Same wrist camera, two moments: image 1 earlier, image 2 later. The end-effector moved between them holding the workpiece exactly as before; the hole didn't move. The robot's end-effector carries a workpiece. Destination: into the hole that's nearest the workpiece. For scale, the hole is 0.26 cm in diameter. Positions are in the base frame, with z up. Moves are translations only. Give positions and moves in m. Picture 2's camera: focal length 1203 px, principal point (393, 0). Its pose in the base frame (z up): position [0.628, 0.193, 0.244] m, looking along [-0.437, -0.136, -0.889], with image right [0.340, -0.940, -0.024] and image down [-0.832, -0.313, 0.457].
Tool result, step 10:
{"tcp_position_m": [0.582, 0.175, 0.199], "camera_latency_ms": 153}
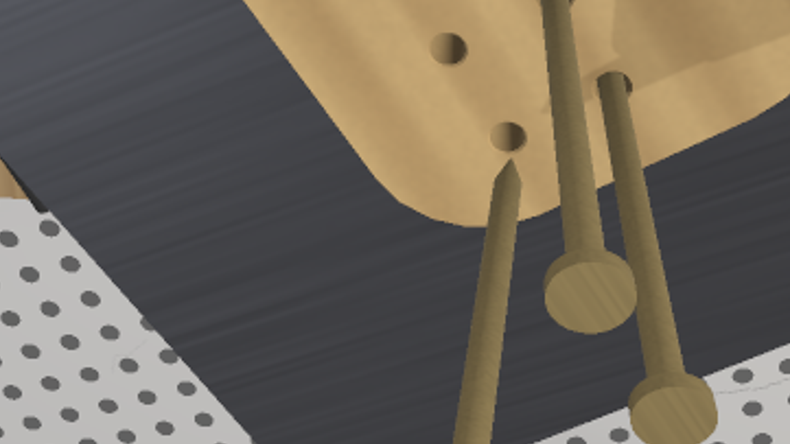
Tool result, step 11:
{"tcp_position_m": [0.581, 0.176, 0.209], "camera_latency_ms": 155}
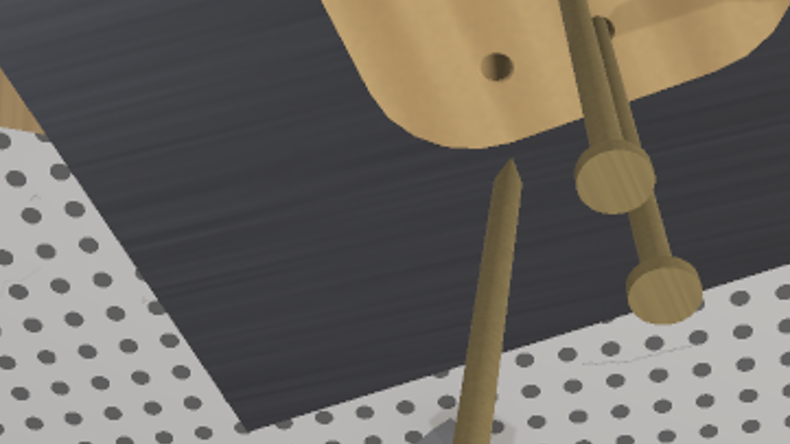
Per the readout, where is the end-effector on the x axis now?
0.581
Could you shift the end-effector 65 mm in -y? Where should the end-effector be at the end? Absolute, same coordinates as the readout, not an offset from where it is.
[0.581, 0.111, 0.209]
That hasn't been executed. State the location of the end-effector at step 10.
[0.582, 0.175, 0.199]
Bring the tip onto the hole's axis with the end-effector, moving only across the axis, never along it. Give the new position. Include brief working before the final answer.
Now at [0.581, 0.176, 0.209]
Move by [-0.001, 0.000, 0.000]
x: 0.581 - 0.001 = 0.580
y: 0.176 + 0.000 = 0.176
z: 0.209 + 0.000 = 0.209
So: [0.580, 0.176, 0.209]
